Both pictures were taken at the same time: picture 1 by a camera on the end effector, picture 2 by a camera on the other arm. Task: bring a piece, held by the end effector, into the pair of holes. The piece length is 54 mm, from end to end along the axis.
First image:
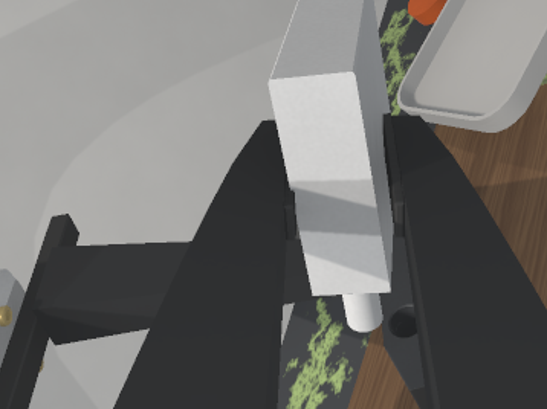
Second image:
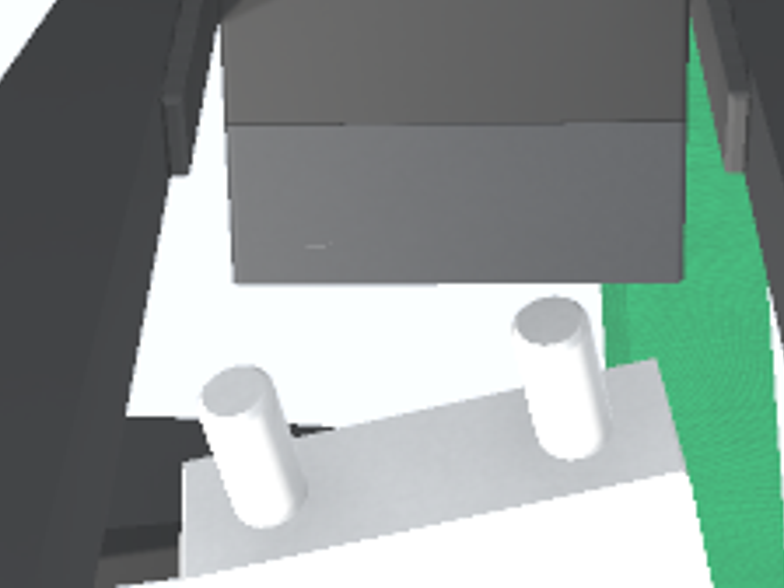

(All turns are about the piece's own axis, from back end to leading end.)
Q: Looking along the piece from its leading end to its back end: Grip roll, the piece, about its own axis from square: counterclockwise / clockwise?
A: Counterclockwise
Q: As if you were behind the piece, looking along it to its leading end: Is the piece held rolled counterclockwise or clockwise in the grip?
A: Clockwise
